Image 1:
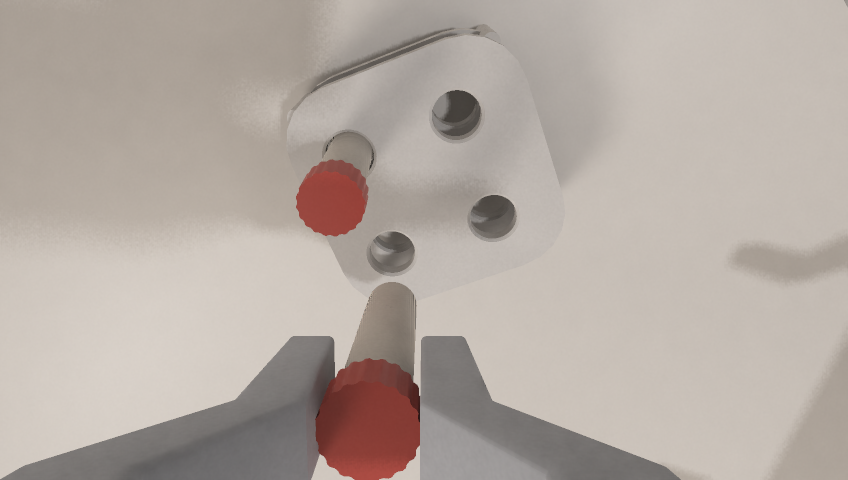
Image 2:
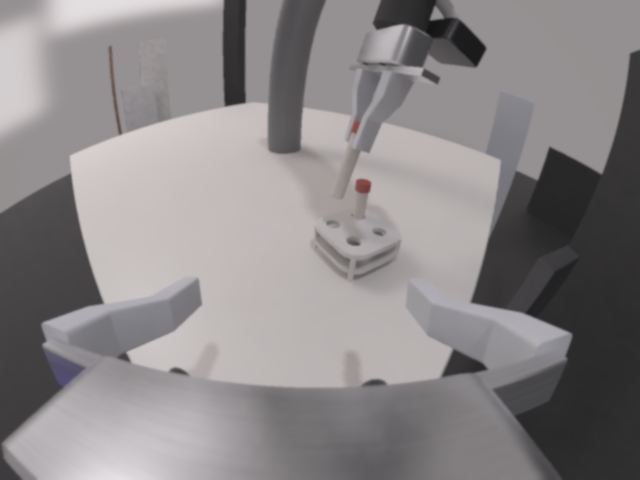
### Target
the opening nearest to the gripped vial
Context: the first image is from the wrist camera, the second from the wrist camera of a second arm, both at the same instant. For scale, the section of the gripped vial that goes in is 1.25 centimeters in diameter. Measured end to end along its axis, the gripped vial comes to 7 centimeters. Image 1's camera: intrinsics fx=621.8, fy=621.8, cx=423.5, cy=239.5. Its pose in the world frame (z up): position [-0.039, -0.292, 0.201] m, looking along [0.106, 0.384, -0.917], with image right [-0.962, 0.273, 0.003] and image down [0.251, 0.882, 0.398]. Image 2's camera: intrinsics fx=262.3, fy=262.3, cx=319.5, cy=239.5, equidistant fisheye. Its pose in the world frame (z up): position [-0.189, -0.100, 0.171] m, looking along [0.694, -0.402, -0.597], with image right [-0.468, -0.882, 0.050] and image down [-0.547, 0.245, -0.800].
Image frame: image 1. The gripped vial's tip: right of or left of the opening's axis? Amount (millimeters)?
Right, 1.5 mm
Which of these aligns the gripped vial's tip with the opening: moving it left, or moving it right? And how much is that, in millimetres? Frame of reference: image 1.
Left, 1.5 mm
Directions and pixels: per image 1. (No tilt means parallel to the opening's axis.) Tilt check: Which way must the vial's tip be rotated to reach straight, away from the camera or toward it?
The tip must be rotated 14° toward the camera.
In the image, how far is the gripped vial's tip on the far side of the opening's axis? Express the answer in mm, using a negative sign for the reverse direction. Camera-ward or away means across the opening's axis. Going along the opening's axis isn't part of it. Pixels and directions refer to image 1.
+0.1
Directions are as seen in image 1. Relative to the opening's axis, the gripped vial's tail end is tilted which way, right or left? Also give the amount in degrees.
Left, 2°
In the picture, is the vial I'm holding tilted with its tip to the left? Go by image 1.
No
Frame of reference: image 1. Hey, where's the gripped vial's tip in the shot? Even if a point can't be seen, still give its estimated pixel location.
[392, 304]
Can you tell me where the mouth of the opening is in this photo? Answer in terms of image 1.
[392, 253]
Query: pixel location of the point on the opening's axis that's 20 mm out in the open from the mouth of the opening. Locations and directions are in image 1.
[388, 284]
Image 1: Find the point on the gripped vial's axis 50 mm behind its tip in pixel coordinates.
[378, 379]
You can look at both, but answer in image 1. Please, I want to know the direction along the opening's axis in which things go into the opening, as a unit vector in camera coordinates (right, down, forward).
[0.00, -0.40, 0.92]
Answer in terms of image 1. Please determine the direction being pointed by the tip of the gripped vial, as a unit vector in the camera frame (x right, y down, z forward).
[0.00, -0.16, 0.99]
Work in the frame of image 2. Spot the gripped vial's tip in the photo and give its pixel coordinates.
[336, 196]
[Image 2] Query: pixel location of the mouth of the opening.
[333, 223]
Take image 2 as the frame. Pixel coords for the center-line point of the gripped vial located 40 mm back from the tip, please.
[351, 156]
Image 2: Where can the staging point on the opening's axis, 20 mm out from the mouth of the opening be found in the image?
[335, 205]
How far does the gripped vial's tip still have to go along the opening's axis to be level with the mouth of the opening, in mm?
30.9 mm
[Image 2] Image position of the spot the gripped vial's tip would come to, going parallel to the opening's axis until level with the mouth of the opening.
[333, 224]
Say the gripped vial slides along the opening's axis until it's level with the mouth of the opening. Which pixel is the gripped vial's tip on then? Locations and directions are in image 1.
[396, 254]
